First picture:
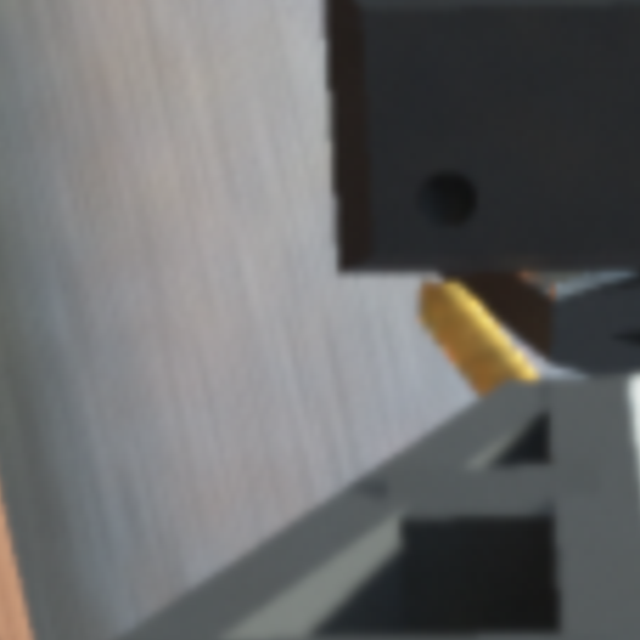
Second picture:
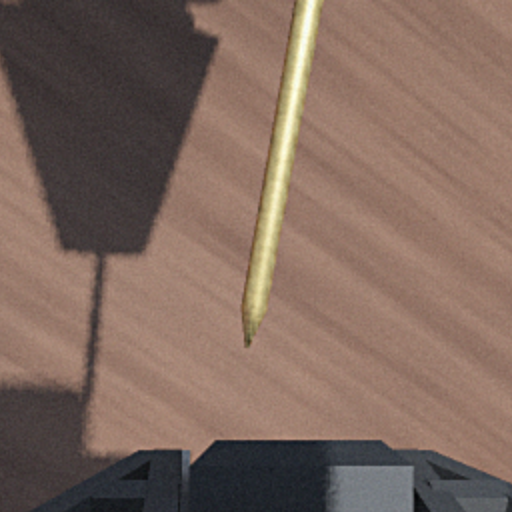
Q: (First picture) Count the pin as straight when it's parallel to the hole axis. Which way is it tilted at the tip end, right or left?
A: left
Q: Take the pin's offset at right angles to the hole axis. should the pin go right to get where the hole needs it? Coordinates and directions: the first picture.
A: yes
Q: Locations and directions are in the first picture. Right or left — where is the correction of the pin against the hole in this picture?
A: Right
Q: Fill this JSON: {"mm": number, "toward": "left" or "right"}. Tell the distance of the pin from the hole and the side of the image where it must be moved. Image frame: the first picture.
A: {"mm": 1.1, "toward": "right"}
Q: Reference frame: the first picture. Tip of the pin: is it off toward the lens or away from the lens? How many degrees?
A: Away from the lens, 11°
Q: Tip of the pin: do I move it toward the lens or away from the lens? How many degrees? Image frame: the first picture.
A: Toward the lens, 11°
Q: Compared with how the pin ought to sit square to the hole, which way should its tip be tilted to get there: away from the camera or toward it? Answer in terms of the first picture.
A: Toward it
